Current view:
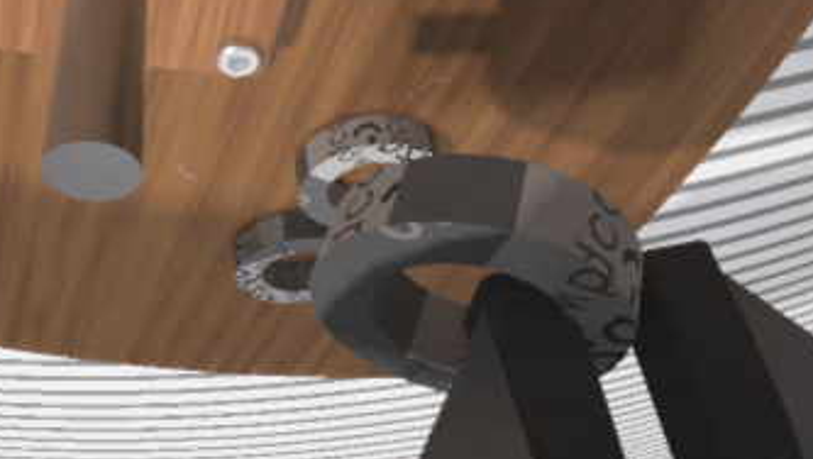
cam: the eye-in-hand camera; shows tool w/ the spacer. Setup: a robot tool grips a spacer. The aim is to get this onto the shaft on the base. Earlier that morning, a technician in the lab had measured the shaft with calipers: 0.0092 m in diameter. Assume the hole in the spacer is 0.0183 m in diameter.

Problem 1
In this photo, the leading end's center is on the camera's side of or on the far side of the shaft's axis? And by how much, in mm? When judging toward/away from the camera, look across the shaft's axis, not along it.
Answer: 11 mm to the far side
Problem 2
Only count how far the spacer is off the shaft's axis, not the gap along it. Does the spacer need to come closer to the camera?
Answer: Yes.
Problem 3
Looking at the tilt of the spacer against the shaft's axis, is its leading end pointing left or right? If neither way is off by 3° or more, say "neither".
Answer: right
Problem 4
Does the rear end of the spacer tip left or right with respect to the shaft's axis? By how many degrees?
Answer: 24.1° left
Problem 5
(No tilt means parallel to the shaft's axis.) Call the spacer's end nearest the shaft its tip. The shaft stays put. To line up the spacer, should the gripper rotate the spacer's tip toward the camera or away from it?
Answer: Rotate the tip 4.6° toward the camera.
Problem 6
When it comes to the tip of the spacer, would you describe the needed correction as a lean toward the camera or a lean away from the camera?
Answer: Toward
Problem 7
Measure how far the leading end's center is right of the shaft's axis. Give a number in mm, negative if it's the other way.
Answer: 35
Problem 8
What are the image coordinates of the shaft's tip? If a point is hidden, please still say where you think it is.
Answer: x=91, y=172
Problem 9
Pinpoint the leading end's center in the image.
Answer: x=484, y=256
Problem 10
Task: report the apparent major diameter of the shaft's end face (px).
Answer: 102
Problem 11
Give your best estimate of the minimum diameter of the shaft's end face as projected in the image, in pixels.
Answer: 59
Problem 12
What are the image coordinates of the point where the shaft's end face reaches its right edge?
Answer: x=141, y=168
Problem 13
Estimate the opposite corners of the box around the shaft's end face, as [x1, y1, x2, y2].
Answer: [40, 141, 142, 201]
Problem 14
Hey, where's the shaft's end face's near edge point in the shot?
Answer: x=79, y=141
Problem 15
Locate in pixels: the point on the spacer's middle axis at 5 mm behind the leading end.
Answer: x=474, y=300
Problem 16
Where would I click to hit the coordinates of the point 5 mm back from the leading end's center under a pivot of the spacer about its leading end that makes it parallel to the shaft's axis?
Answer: x=496, y=301
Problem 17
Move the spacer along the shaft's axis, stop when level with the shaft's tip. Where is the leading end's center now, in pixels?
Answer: x=468, y=195
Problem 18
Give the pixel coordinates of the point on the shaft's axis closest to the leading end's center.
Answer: x=86, y=240
